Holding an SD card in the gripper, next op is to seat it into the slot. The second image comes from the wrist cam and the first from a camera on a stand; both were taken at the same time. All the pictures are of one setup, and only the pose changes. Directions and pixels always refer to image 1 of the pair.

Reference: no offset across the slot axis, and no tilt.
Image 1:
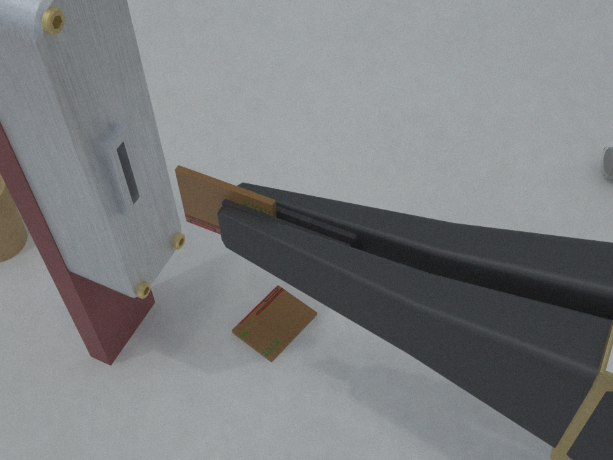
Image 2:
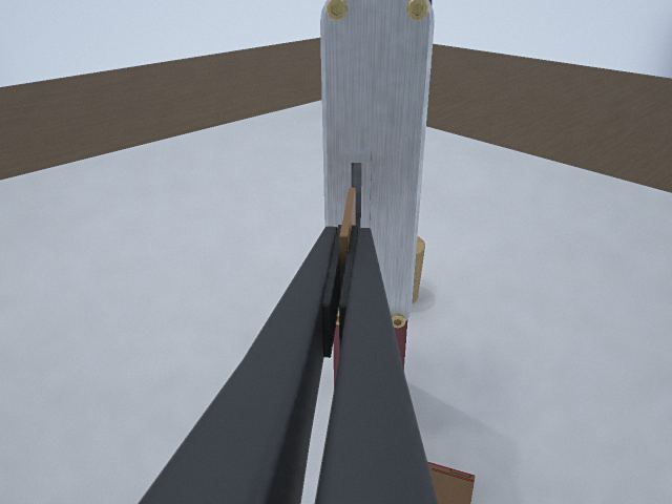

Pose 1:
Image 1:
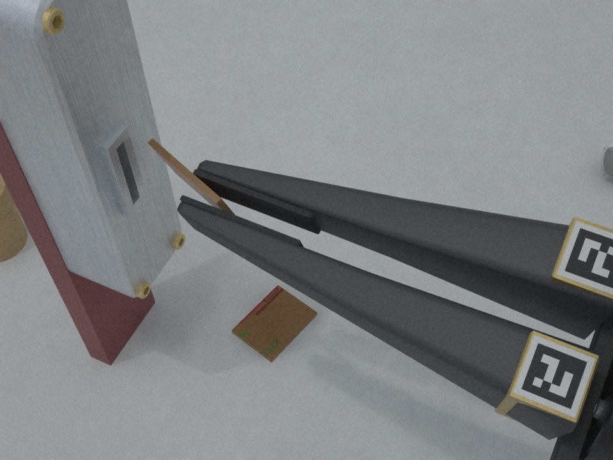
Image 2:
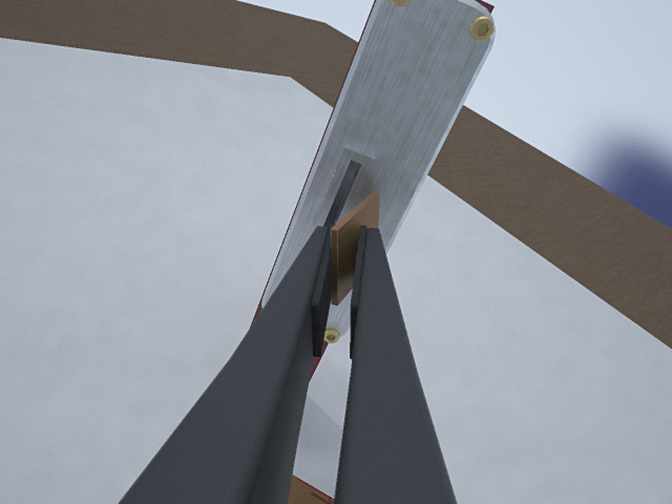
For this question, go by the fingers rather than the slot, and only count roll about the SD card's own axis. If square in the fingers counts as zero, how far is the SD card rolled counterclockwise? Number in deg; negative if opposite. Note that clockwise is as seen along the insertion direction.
0

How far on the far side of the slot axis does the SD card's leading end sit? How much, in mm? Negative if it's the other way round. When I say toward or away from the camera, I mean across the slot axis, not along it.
11

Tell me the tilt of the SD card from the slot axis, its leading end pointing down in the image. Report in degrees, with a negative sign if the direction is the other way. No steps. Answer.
-18

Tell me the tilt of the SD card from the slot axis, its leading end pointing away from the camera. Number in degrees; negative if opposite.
7

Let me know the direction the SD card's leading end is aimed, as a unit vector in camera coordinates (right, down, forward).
[-0.71, -0.60, 0.38]

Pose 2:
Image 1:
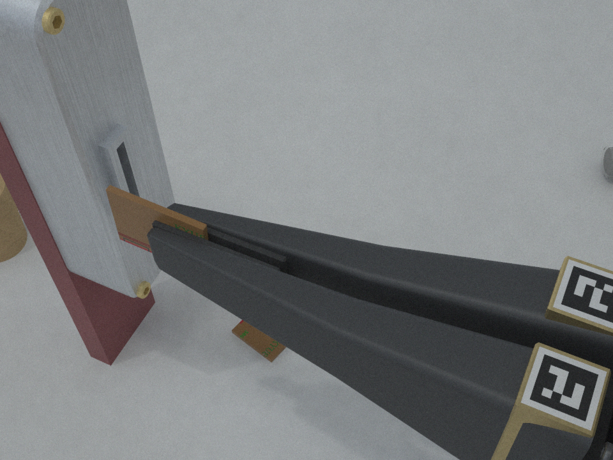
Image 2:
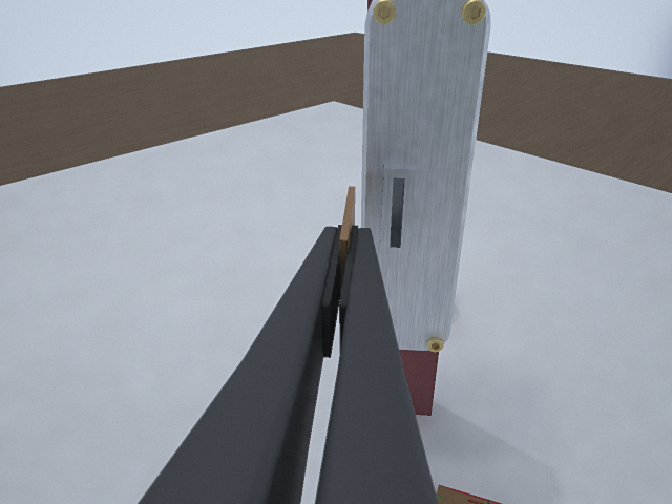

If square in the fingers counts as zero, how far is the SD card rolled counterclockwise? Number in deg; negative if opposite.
0

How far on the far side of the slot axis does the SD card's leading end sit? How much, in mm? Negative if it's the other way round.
-8

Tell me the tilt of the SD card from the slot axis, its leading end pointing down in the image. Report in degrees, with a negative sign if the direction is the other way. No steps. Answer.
-1

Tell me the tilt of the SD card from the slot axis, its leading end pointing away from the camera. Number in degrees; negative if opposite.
-3

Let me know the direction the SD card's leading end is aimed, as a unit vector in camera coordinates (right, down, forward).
[-0.90, -0.36, 0.24]

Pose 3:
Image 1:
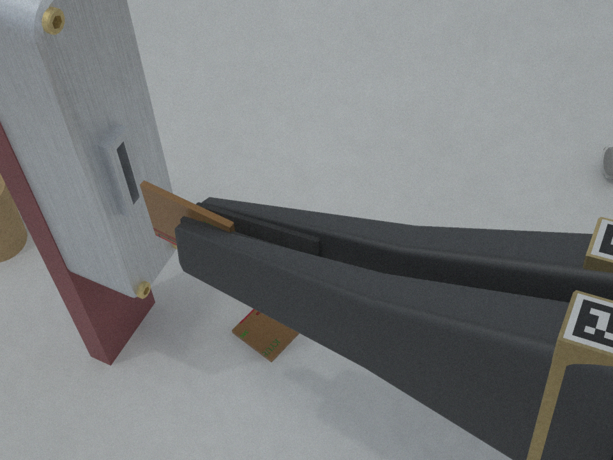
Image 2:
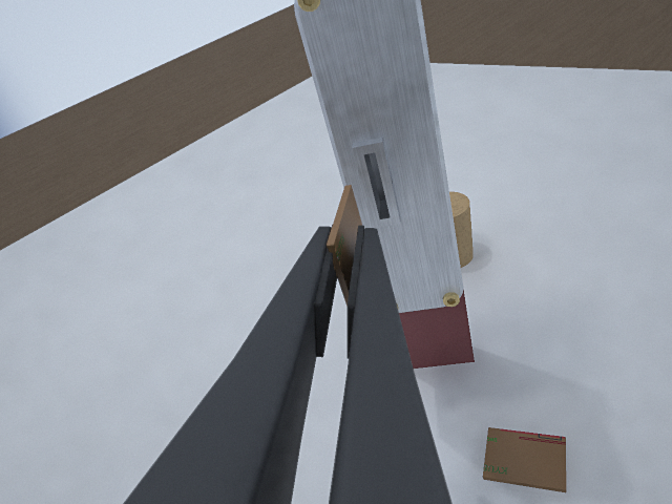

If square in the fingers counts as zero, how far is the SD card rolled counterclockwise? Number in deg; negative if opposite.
14

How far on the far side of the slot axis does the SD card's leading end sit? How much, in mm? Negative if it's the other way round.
-2

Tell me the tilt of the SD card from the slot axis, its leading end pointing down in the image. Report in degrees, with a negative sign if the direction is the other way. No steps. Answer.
-4

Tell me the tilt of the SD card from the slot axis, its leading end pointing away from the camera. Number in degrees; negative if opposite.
4

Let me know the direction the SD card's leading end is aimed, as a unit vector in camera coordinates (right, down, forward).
[-0.86, -0.39, 0.34]

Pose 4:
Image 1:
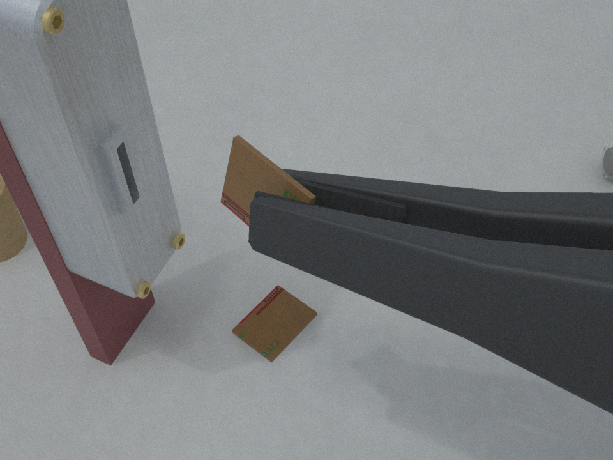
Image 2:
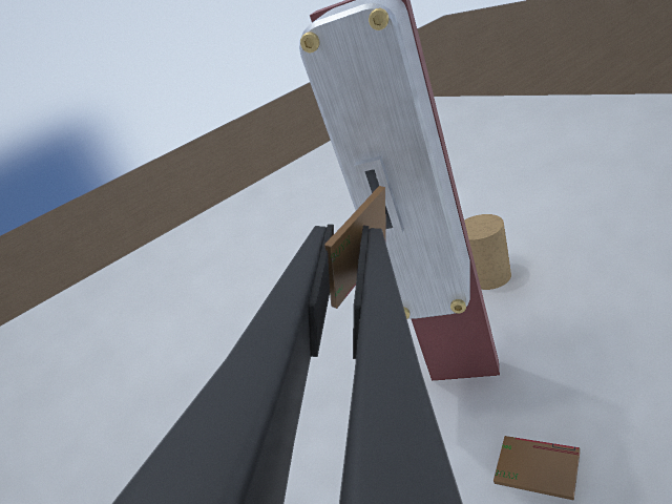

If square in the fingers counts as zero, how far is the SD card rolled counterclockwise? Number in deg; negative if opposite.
2

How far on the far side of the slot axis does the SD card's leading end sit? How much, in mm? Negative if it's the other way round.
-2

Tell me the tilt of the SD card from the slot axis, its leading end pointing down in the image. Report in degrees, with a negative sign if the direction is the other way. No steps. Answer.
-17

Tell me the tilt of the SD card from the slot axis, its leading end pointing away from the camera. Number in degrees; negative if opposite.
11

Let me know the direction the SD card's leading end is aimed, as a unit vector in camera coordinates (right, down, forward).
[-0.69, -0.57, 0.44]

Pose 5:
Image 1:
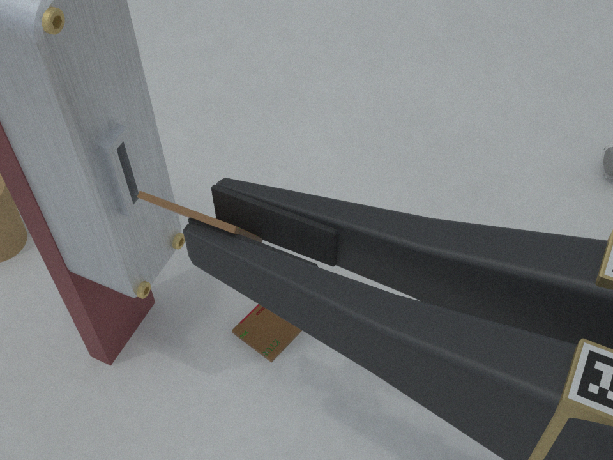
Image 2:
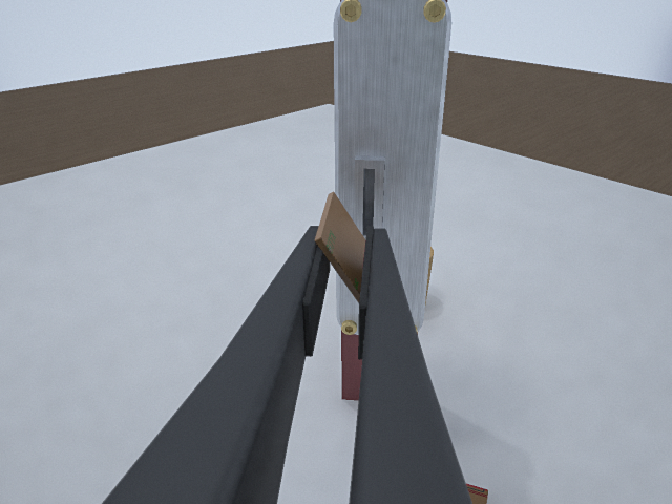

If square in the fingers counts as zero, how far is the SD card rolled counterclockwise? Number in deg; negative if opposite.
32

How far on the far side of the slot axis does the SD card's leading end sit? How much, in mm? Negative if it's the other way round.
-2

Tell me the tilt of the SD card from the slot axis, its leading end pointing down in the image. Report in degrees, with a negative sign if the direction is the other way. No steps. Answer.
0

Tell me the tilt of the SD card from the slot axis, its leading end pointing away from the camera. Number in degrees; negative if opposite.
1

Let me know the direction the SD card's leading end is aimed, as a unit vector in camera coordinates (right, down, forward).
[-0.90, -0.32, 0.29]
